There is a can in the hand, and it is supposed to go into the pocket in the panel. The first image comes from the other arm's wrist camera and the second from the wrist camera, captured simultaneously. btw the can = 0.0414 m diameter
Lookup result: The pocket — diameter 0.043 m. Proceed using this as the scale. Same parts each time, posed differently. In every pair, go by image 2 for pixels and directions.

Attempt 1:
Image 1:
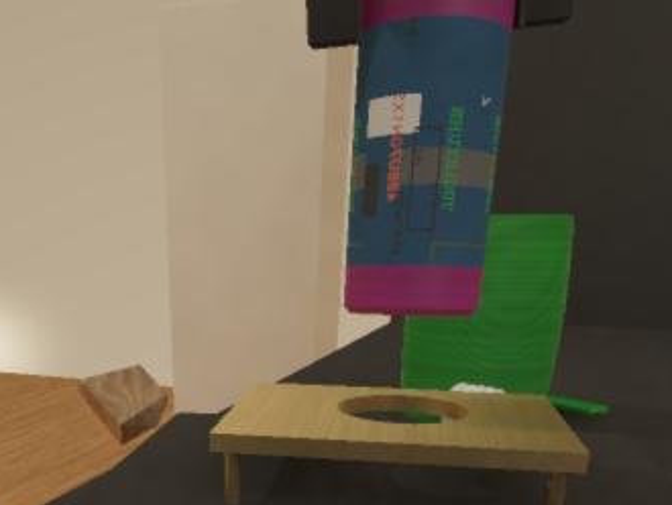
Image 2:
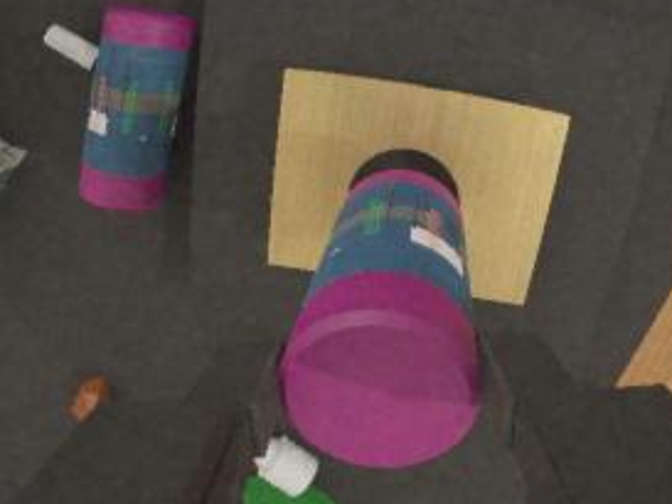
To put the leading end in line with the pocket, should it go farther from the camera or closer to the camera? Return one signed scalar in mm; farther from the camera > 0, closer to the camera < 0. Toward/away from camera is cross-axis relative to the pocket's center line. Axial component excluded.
0.4

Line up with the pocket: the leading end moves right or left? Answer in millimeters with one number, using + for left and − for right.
0.5

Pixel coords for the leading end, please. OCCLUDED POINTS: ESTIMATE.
(400, 227)

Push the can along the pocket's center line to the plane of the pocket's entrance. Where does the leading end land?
(404, 203)

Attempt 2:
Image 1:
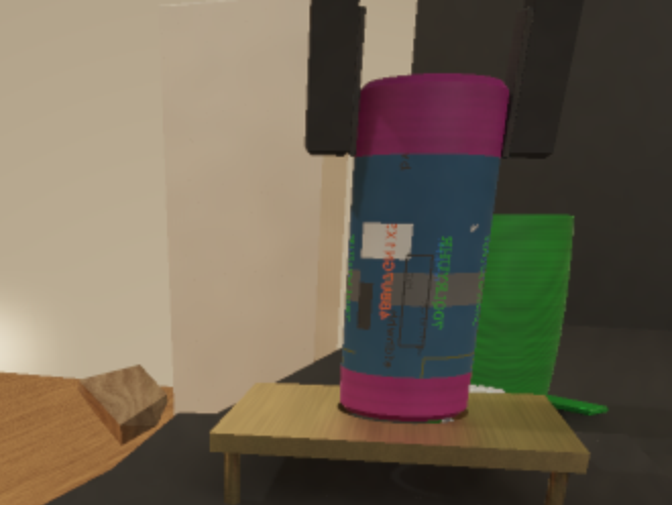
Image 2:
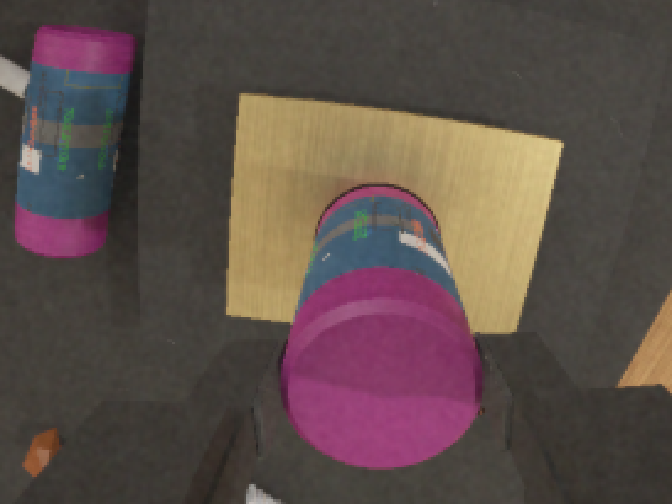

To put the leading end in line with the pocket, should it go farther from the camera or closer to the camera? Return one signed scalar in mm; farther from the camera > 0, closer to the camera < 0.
0.0

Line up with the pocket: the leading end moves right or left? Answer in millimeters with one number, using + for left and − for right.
0.0

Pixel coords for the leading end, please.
(377, 245)

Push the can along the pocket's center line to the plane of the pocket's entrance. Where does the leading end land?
(377, 244)

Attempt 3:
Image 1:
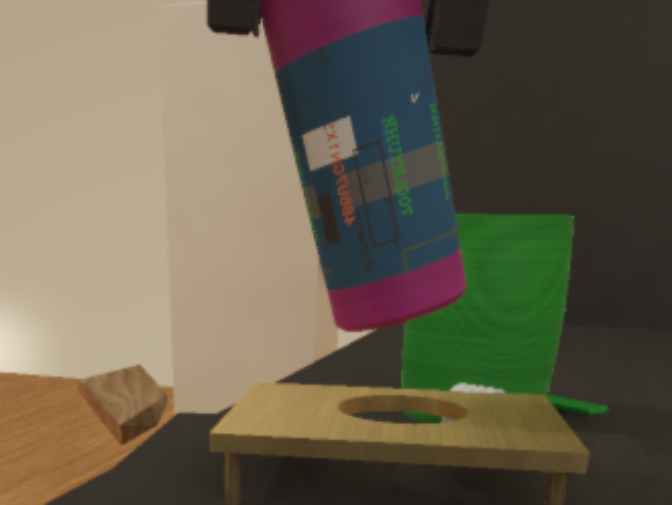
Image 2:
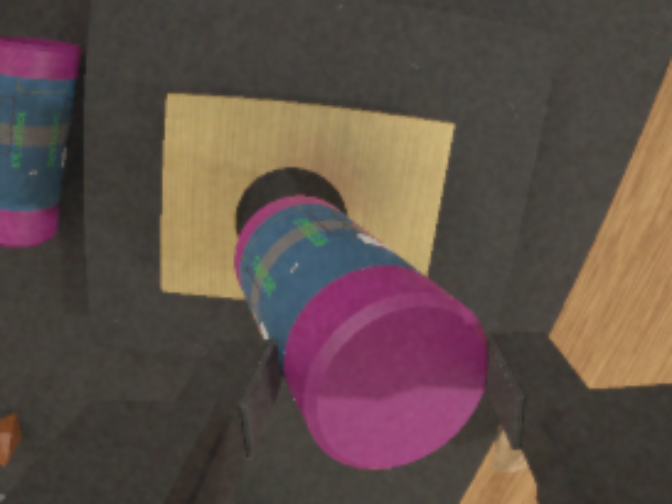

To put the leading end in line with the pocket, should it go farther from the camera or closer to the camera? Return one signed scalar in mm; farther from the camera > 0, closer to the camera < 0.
-1.5

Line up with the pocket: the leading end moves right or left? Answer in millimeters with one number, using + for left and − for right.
3.3

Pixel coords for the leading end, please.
(294, 255)

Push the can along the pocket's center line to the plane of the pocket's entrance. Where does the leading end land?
(299, 228)

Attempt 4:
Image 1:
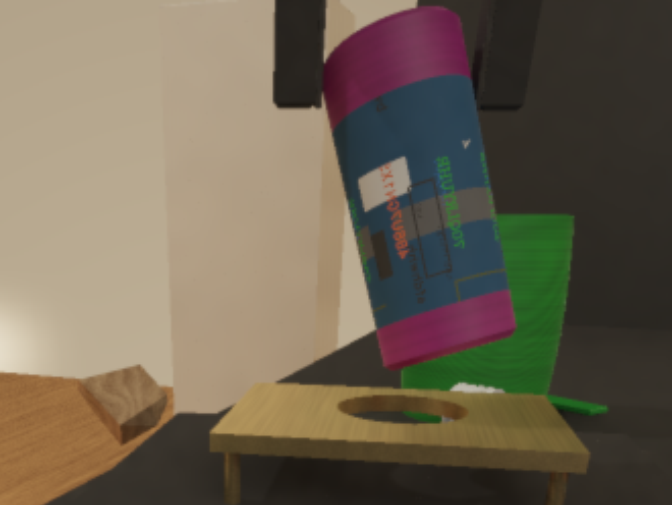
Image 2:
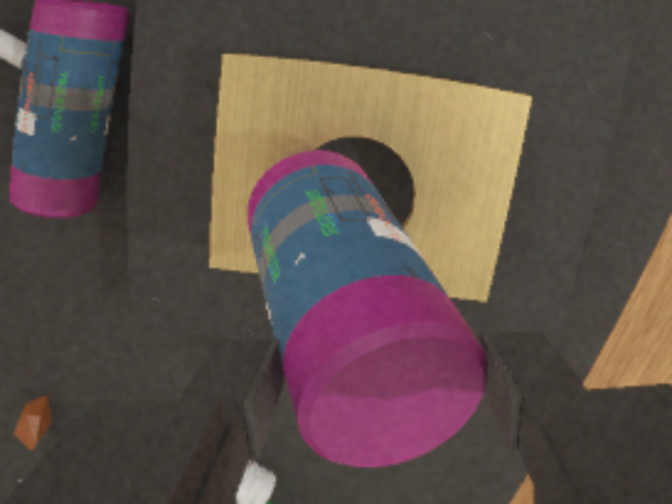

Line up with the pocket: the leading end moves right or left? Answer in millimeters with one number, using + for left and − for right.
-13.3

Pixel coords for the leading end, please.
(310, 208)

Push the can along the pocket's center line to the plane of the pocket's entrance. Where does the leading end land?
(315, 194)

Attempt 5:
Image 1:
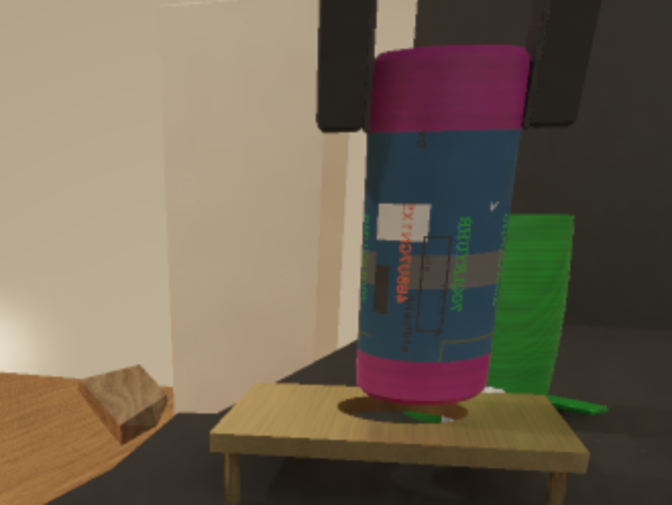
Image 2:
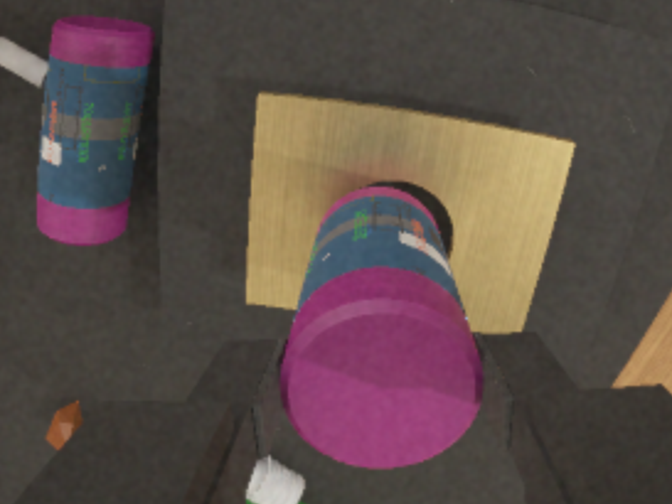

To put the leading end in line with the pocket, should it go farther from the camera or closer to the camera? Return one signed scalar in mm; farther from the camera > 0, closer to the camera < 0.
0.7

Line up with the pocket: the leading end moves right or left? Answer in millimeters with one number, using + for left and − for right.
-5.0

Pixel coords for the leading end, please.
(377, 245)

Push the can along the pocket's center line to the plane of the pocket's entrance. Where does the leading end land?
(378, 237)
